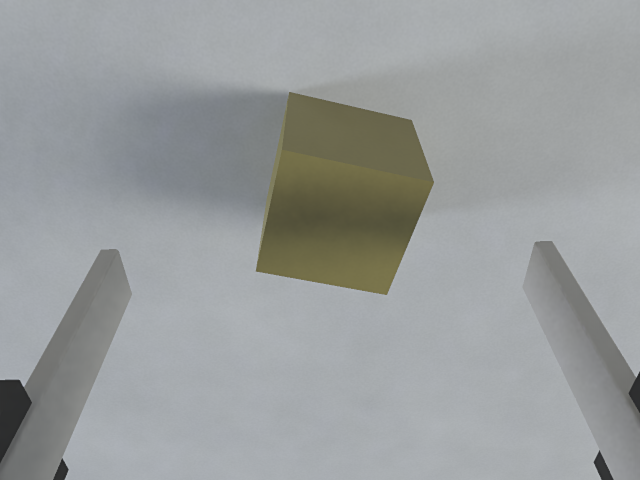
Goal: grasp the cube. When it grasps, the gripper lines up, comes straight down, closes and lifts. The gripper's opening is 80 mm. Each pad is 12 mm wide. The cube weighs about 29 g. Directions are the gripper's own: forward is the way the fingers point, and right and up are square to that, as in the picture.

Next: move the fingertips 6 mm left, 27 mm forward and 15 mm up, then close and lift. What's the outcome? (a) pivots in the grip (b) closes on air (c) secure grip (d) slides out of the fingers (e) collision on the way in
c

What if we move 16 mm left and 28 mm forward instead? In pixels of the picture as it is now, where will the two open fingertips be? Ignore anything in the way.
[95, 199] and [423, 192]

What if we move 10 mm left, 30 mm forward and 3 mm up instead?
[119, 183] and [449, 177]

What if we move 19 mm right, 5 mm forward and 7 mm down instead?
[230, 283] and [603, 276]

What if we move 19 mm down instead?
[146, 338] and [509, 332]

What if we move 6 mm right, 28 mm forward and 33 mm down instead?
[207, 298] and [492, 293]
